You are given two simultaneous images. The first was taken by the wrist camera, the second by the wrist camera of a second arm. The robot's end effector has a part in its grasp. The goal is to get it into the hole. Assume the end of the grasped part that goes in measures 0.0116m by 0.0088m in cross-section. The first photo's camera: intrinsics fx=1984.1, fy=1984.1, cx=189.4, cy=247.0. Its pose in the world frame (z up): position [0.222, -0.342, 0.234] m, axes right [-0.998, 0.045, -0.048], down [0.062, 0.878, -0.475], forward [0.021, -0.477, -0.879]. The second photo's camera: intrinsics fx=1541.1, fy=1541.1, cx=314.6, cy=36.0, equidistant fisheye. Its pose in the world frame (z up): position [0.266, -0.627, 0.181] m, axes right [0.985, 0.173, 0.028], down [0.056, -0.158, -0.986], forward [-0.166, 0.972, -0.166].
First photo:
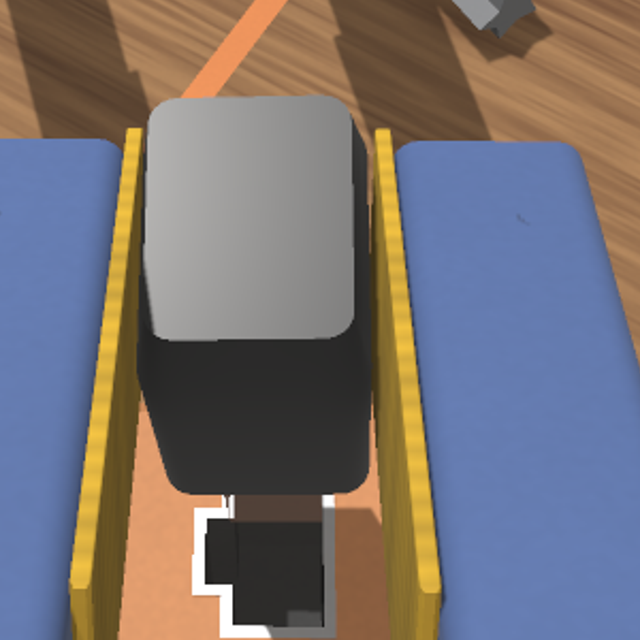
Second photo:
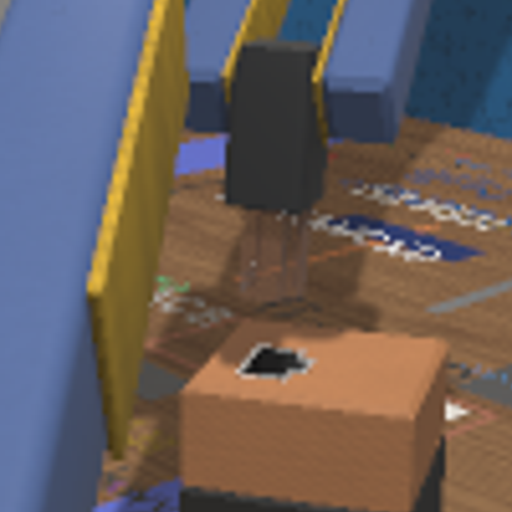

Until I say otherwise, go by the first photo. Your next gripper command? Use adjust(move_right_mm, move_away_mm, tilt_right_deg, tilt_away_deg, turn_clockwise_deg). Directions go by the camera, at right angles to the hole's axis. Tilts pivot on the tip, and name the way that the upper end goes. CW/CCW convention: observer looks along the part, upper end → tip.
adjust(0.0, -3.4, 2, 5, 0)
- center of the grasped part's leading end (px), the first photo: [276, 444]
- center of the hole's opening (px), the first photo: [278, 551]
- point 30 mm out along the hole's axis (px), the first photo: [274, 392]
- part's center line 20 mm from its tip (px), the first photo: [264, 346]
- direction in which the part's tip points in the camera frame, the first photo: [0.08, 0.40, 0.91]
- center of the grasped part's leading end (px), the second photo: [267, 293]
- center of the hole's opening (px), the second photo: [271, 362]
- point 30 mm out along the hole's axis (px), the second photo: [275, 187]
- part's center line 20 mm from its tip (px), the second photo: [276, 170]
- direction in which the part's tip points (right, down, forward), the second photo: [-0.07, 0.99, 0.09]
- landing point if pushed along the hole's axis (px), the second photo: [266, 370]
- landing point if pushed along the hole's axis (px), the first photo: [277, 510]
